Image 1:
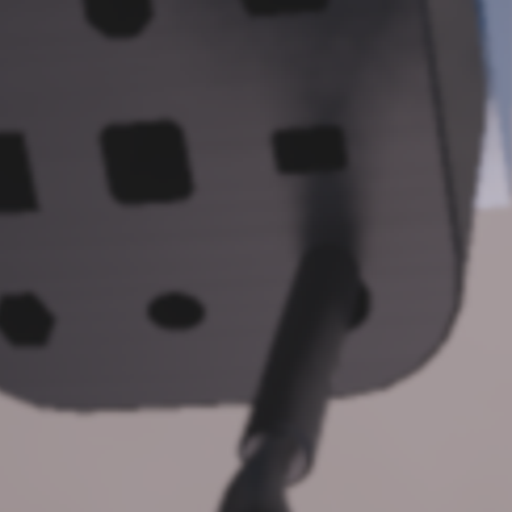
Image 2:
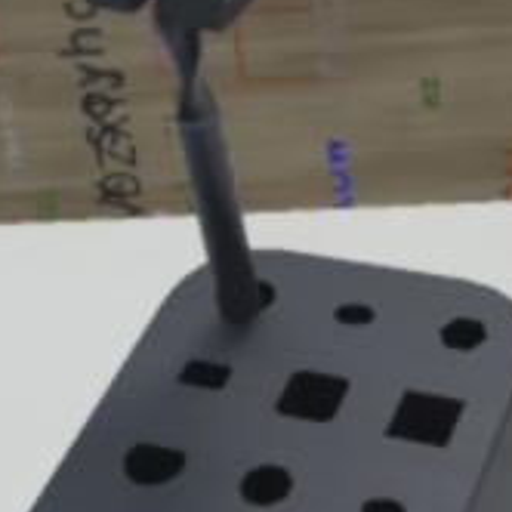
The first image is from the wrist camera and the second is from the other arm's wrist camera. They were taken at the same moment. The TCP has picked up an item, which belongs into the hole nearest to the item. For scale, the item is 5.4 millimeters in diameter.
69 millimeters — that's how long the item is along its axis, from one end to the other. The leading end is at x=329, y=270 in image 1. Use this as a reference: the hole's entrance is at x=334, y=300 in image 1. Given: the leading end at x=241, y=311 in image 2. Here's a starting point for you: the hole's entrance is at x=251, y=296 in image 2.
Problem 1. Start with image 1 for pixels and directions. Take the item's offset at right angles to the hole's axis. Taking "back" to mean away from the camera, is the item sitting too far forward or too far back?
too far forward
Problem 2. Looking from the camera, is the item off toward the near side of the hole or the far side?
Near side
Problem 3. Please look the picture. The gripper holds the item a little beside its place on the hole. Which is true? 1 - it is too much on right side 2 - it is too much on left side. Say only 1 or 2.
2
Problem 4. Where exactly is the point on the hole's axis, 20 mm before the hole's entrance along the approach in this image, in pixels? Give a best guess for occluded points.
x=302, y=417
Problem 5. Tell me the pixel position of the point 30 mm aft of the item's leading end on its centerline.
x=276, y=452
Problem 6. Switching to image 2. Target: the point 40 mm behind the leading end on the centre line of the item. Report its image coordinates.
x=180, y=44
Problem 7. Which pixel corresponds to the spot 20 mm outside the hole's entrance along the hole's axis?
x=223, y=171
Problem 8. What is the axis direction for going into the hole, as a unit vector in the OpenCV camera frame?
[0.15, 0.79, 0.60]
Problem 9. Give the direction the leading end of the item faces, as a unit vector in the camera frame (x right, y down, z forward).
[0.15, 0.79, 0.60]
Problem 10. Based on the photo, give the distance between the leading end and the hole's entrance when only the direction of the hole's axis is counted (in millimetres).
0.1 mm
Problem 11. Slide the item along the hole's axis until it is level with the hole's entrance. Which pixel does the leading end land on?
x=241, y=312
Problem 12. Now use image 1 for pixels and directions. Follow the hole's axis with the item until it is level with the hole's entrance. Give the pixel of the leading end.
x=330, y=269
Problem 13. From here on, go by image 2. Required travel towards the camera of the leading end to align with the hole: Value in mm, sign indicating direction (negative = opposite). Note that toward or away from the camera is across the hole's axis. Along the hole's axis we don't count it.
-2.4
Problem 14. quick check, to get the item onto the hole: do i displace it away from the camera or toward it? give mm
away from the camera, 2.4 mm
